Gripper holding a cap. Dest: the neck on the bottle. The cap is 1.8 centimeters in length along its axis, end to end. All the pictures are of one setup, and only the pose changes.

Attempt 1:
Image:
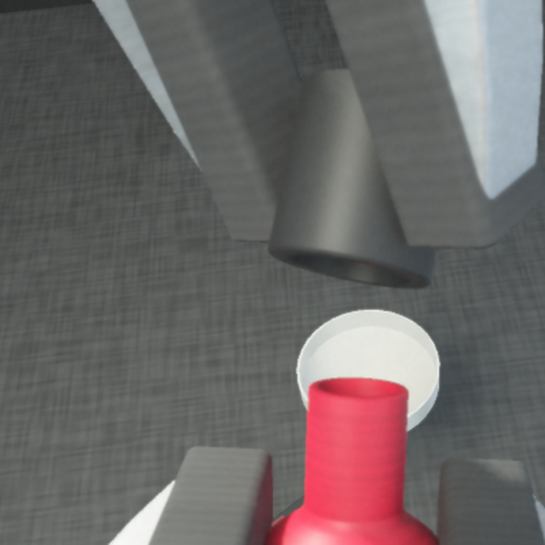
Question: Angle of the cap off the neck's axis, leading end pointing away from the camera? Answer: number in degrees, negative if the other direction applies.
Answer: -13
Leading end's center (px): [349, 270]
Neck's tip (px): [358, 387]
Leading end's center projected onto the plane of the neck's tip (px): [344, 395]

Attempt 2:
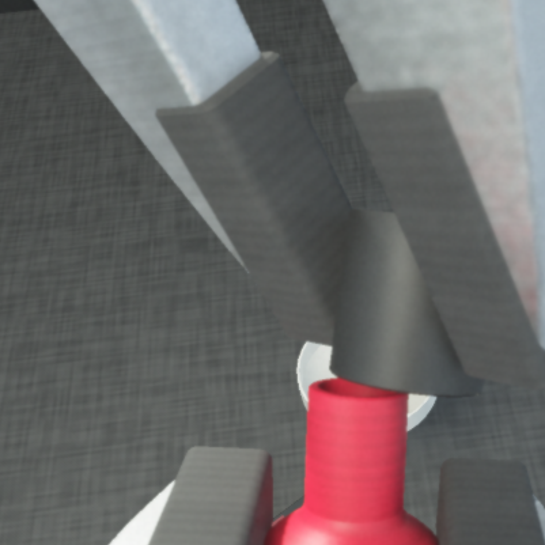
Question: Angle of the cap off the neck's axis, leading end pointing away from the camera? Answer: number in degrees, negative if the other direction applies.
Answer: -3
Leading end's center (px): [405, 380]
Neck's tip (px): [358, 387]
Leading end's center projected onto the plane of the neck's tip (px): [405, 389]

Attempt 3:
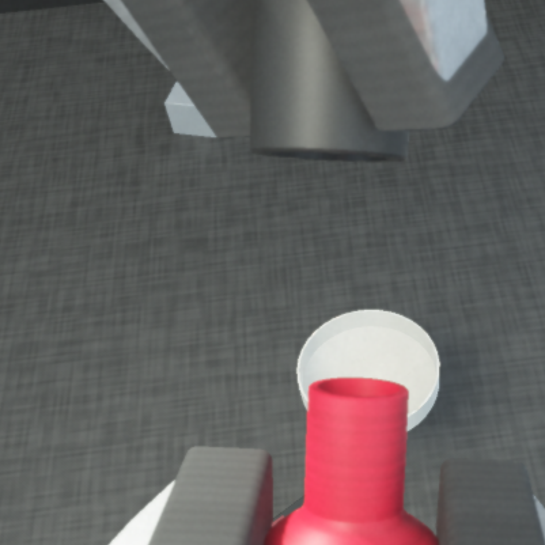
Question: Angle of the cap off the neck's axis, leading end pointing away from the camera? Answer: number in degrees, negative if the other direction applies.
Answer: 0
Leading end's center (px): [329, 156]
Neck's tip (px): [358, 387]
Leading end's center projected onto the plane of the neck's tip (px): [321, 381]

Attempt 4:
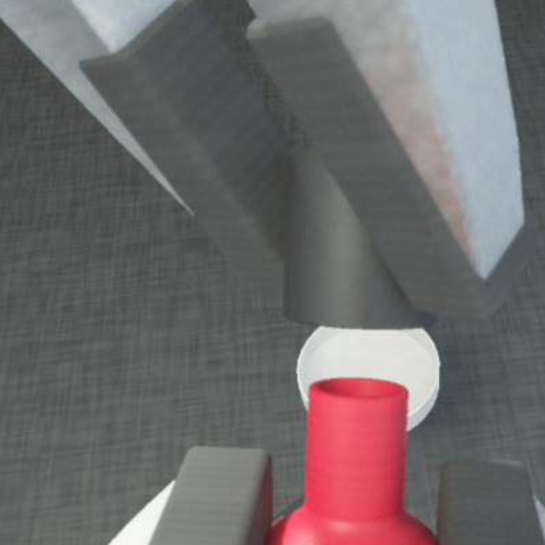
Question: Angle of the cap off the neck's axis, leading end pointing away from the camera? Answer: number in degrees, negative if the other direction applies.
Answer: 0
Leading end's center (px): [361, 318]
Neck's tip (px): [358, 387]
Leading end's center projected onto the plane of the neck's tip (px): [358, 387]

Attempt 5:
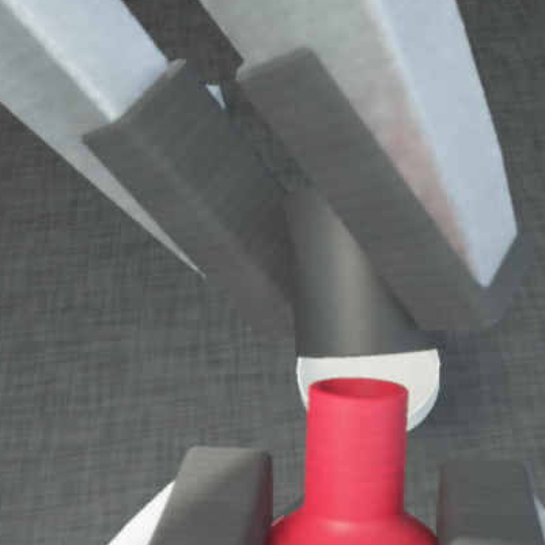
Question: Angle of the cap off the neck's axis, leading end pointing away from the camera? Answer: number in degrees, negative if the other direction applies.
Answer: -6
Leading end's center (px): [372, 351]
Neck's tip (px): [358, 387]
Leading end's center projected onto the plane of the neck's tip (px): [371, 384]

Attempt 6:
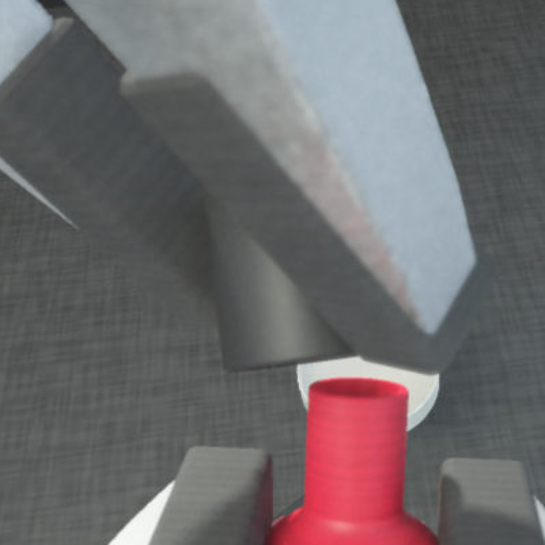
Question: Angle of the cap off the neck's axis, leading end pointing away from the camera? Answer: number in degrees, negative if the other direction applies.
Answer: -12
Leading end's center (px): [312, 361]
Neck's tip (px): [358, 387]
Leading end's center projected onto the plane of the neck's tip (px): [311, 408]

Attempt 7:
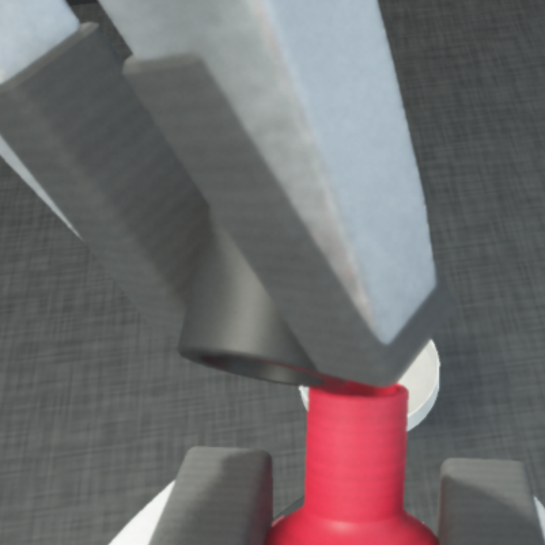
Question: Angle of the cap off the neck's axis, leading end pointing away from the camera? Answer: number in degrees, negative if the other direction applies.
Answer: -19
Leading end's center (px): [262, 370]
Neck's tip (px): [358, 387]
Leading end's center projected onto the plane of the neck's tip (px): [261, 401]

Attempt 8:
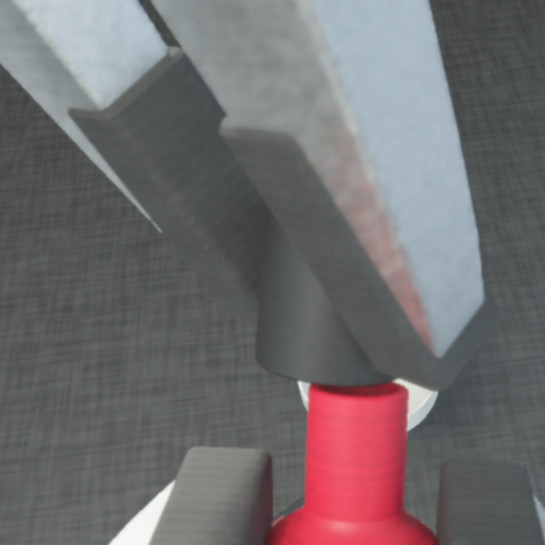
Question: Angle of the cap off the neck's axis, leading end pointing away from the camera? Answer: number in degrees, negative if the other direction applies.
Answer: 4
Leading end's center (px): [329, 365]
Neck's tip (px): [358, 387]
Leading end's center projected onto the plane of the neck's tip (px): [329, 379]
